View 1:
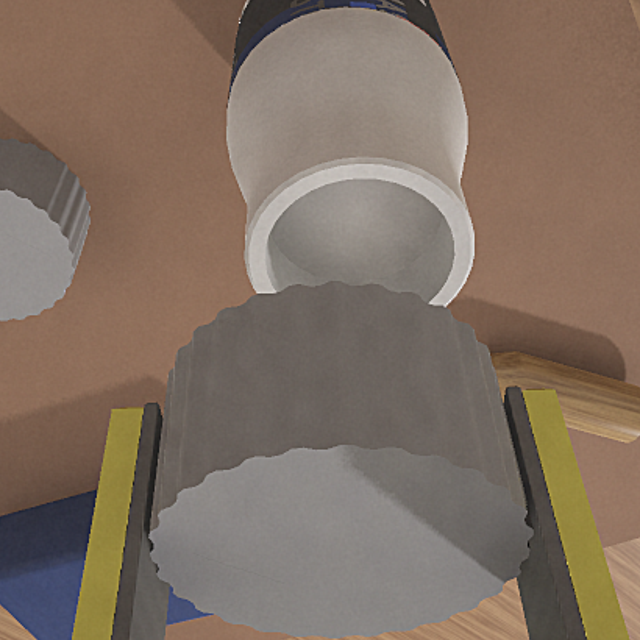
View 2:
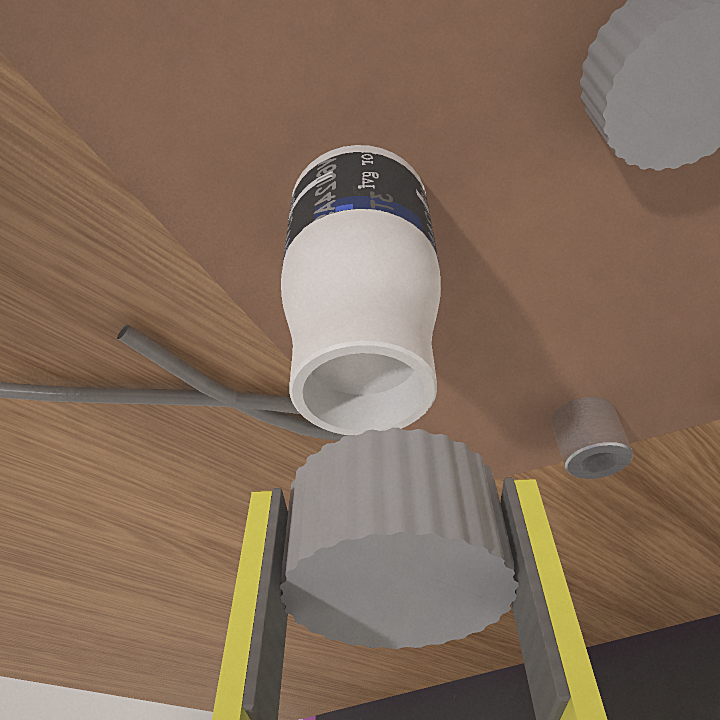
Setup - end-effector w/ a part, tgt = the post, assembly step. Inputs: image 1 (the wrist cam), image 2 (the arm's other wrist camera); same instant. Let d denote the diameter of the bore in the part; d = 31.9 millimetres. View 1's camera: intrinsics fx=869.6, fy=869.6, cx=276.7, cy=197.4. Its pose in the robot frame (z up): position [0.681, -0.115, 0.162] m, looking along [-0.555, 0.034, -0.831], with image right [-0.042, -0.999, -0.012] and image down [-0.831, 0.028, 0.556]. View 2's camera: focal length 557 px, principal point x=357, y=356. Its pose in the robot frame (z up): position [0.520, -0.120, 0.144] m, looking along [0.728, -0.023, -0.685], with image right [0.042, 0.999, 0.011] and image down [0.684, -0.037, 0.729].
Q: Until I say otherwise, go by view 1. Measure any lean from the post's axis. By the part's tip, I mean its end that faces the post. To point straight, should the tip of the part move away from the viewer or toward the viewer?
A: away

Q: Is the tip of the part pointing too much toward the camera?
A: Yes

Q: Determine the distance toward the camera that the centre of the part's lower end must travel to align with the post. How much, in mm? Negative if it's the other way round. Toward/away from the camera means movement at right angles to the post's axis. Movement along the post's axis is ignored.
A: 0.2

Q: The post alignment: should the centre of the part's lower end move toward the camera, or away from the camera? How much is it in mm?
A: toward, 0.2 mm

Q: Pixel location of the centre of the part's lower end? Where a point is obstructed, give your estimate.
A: x=330, y=395

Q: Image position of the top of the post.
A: x=359, y=258

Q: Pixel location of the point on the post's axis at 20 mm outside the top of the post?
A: x=371, y=365

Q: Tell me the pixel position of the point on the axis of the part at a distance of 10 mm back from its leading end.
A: x=335, y=475

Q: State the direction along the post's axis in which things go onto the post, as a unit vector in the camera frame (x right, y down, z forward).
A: [0.01, -0.56, 0.83]

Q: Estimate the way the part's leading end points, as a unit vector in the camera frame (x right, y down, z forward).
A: [0.00, -0.65, 0.76]

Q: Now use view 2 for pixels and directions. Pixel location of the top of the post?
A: x=363, y=394

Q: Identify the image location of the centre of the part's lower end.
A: x=392, y=496

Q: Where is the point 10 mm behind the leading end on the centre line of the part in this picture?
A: x=395, y=548

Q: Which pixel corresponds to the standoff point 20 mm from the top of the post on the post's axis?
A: x=365, y=479

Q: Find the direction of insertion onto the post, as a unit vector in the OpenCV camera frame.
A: [-0.01, -0.73, 0.68]

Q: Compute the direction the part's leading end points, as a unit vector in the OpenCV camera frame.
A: [0.00, -0.65, 0.76]

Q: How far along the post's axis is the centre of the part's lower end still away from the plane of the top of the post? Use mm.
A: 24.0 mm

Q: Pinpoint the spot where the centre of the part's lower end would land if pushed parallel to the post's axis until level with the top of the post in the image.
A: x=386, y=392

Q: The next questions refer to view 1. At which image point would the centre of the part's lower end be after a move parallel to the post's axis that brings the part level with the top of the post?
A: x=323, y=262
